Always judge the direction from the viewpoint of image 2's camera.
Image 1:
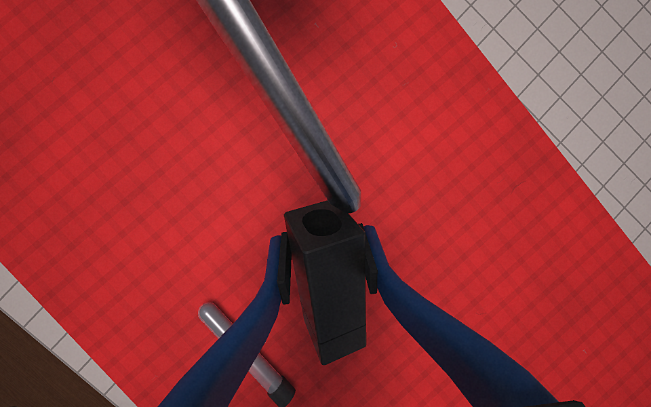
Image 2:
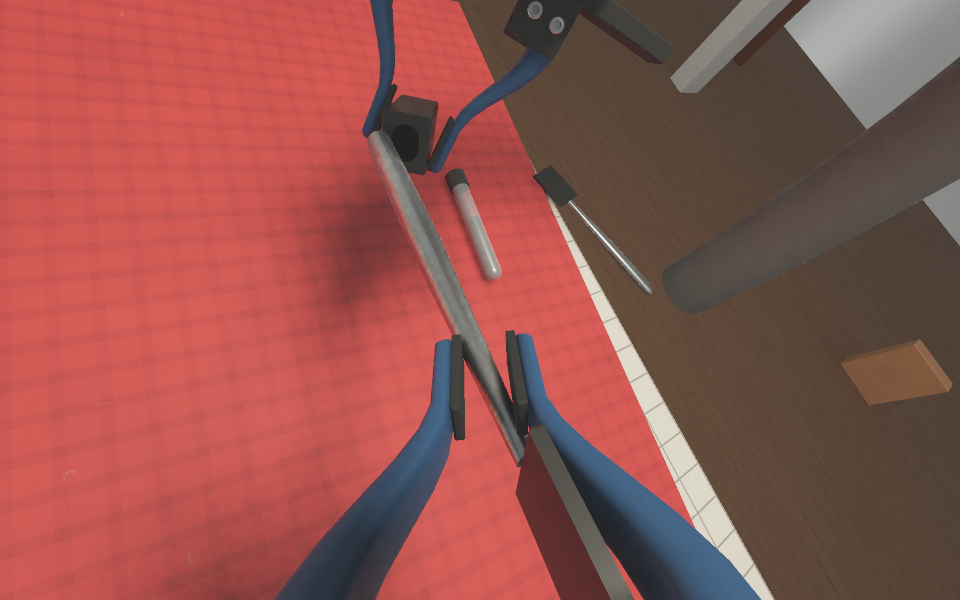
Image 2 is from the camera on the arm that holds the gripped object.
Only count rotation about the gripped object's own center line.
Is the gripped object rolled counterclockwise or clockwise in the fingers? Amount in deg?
3° clockwise
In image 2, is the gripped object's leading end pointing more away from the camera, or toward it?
Away
